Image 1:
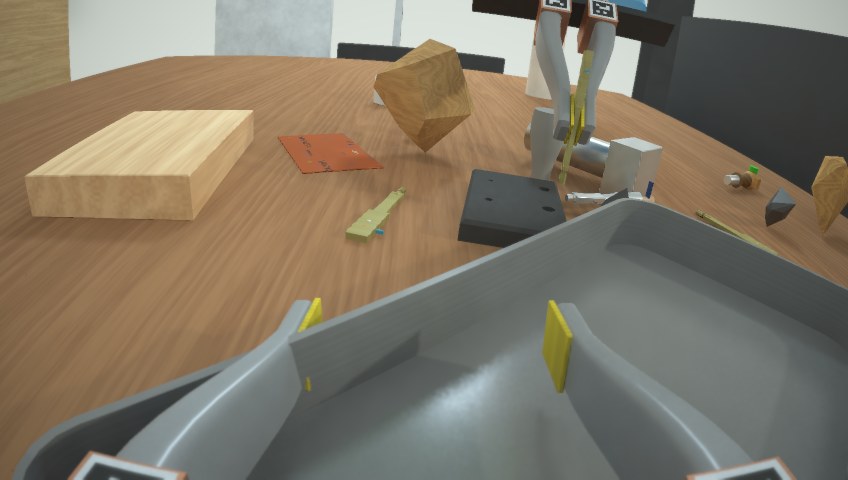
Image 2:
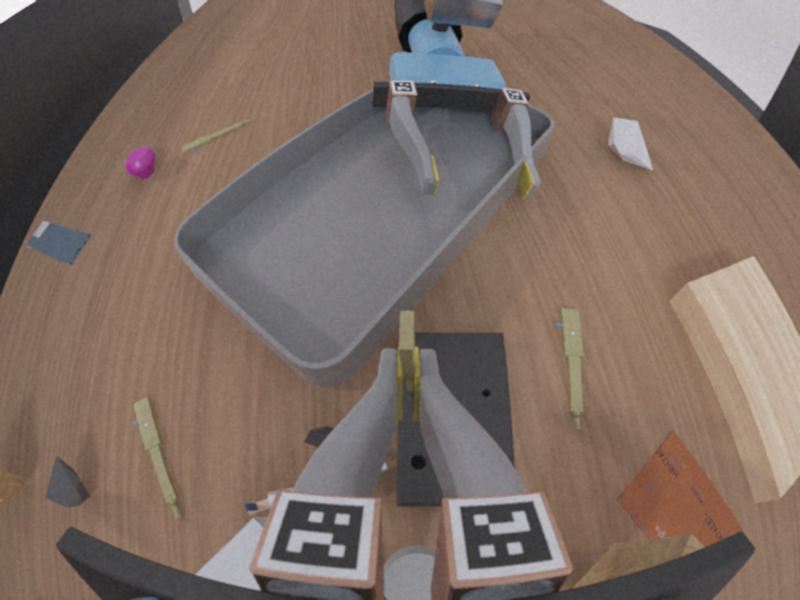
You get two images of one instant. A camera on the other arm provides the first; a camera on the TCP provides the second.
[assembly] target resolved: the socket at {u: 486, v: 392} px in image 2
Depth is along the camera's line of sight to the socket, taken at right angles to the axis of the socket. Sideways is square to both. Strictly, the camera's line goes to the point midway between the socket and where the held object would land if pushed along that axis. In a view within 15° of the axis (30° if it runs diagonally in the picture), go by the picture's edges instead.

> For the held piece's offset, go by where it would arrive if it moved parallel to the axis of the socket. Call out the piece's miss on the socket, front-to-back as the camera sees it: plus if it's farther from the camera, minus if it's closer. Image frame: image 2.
-14.9 mm
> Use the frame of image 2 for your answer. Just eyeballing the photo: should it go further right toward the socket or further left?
It should go further right.
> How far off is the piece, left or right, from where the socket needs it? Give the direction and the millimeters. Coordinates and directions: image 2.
31.0 mm left
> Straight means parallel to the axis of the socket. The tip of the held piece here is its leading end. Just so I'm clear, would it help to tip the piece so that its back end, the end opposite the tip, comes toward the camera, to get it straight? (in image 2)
No
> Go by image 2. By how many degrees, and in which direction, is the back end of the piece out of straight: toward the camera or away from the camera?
6°, toward the camera
